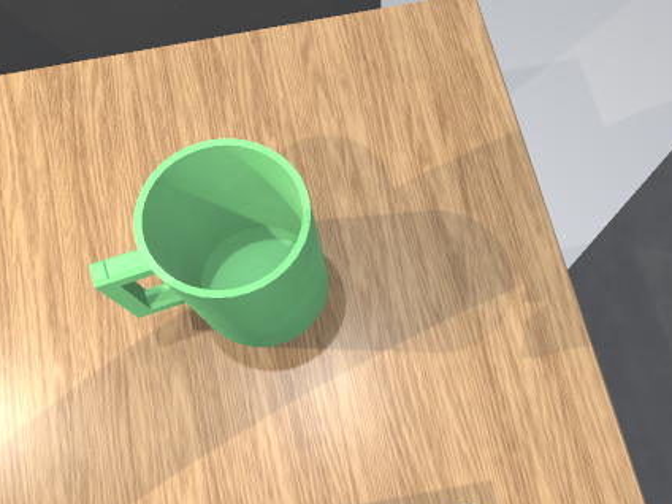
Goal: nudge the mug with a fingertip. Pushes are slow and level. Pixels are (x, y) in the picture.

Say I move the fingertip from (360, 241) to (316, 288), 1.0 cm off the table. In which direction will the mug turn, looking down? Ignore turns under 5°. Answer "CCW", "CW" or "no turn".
CW
